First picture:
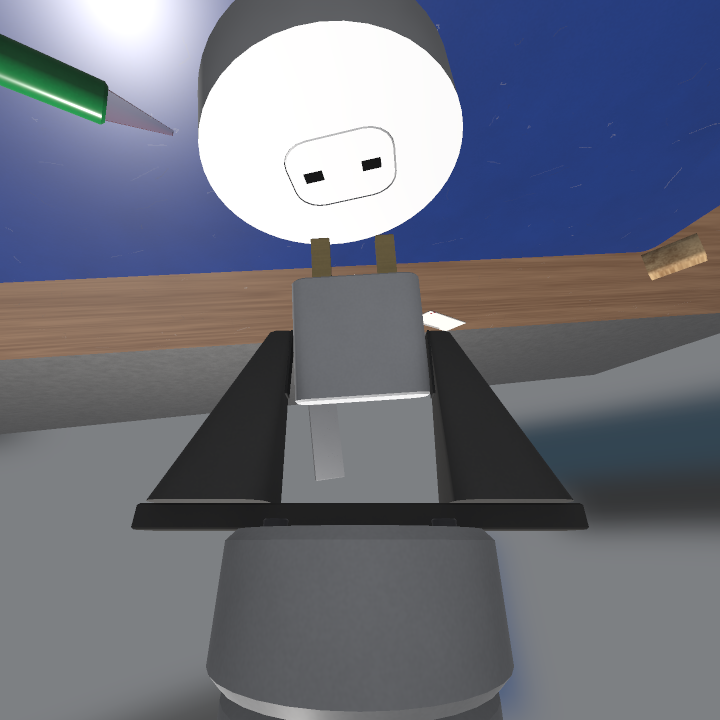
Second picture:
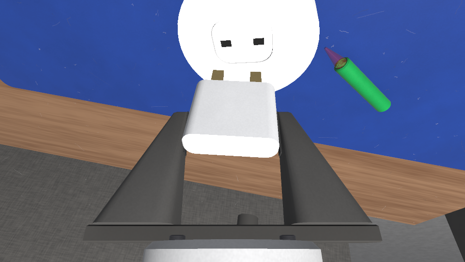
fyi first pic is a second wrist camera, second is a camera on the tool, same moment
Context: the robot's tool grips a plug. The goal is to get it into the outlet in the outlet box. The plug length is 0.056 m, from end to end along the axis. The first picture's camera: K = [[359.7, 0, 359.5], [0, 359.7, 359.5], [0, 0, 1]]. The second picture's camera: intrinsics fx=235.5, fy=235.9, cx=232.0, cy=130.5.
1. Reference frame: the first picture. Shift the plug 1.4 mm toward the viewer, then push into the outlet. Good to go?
No. That move goes the wrong way. Tilt the plug's rear end 3.9 degrees to the right and 4.1 degrees toward the viewer, pivoting on its tip. Roll it 8.5 degrees anticlockwise, as seen from its rear end. Shift the plug 1.4 mm away from the viewer. Then slide it straight in.

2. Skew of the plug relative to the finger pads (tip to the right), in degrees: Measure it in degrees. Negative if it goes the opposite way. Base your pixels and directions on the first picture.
-3.8
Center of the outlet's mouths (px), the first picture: [342, 170]
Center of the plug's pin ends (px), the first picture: [352, 238]
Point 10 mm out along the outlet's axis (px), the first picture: [345, 192]
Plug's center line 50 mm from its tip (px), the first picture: [362, 381]
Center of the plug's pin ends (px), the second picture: [237, 73]
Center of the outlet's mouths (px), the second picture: [242, 42]
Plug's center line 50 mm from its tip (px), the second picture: [231, 137]
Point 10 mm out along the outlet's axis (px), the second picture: [240, 51]
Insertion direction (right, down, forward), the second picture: [0.13, -0.78, 0.61]
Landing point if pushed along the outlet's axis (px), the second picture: [242, 44]
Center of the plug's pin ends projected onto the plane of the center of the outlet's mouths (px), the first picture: [341, 168]

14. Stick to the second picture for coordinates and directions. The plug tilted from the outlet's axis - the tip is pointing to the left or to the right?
Left
